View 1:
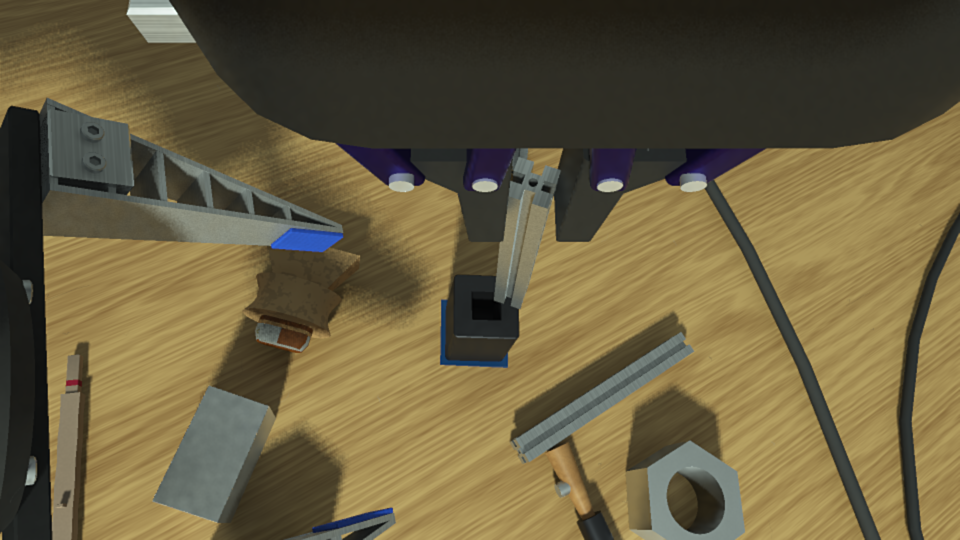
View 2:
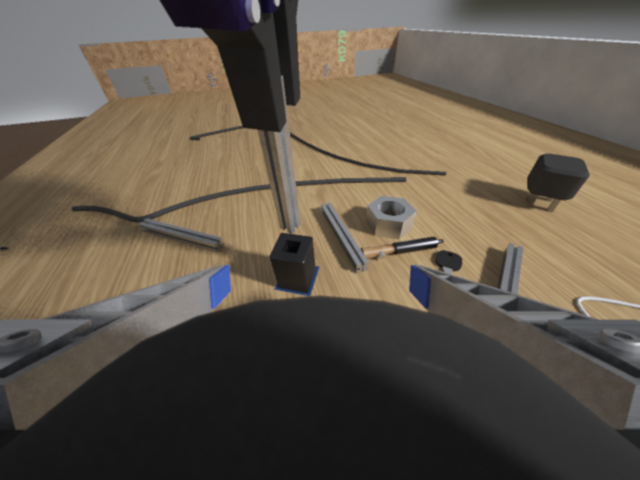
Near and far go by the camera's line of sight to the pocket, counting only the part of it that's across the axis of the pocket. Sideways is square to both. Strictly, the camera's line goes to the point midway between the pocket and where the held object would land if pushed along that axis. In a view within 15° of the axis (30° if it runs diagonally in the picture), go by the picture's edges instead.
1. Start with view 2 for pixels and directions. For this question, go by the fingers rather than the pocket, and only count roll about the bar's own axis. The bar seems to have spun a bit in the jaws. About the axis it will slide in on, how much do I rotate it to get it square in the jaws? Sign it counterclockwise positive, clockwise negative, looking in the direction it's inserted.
19.4°

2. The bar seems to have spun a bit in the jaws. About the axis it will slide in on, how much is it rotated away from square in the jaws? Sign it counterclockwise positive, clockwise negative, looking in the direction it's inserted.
-19.4°

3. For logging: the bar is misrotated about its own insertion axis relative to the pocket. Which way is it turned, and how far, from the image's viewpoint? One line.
clockwise 19.4 degrees

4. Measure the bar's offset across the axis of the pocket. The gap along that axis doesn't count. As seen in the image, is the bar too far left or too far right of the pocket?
Too far right

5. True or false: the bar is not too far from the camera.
False

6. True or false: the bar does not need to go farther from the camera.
True

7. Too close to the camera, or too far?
Too far.

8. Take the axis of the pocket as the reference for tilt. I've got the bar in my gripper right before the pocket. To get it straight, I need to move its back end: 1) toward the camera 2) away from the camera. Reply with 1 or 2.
2

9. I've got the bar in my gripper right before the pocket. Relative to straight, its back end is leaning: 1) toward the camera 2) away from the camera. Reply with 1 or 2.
1

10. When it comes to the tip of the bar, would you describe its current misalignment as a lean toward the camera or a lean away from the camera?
Away
